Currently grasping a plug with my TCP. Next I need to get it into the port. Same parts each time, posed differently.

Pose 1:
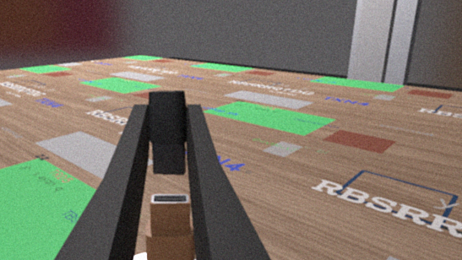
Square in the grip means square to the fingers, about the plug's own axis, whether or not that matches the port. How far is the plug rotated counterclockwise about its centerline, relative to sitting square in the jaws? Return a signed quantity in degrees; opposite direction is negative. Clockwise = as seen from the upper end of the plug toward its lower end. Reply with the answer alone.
-13
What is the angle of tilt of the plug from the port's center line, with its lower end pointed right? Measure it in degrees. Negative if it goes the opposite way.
+2
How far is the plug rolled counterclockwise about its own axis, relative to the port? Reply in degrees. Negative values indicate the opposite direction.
-13
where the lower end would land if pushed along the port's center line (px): [170, 198]

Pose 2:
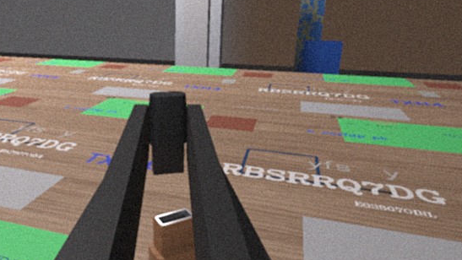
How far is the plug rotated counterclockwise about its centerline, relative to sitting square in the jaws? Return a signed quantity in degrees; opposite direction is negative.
+11
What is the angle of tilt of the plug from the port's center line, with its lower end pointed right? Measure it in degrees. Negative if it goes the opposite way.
0
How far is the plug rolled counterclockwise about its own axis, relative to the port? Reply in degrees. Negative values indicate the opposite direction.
-16
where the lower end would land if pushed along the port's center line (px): [168, 209]
